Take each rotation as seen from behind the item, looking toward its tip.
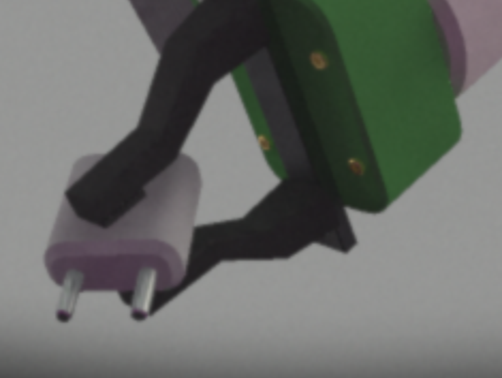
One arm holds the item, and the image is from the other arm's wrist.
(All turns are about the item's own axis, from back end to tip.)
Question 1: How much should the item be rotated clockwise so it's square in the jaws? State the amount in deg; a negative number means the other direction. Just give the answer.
13
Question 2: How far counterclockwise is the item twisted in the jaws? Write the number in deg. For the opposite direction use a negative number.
13
